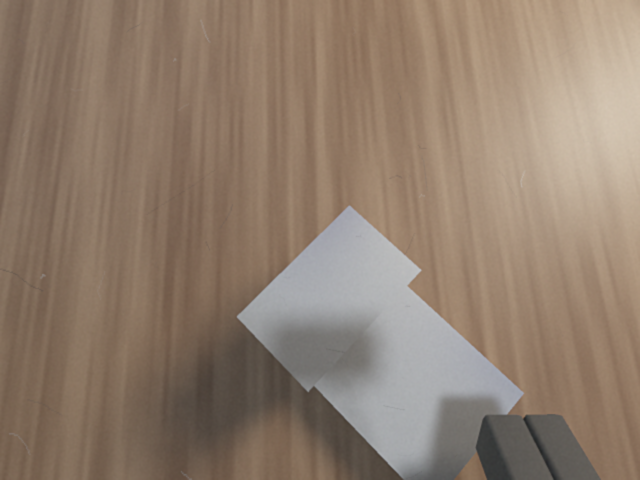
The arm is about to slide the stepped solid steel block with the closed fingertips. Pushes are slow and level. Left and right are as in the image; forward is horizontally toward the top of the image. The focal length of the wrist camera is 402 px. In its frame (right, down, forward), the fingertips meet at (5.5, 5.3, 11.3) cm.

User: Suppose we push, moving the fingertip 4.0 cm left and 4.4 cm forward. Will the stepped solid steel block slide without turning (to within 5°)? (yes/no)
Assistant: no

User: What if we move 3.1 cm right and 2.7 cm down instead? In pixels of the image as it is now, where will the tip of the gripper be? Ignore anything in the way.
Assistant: (571, 414)
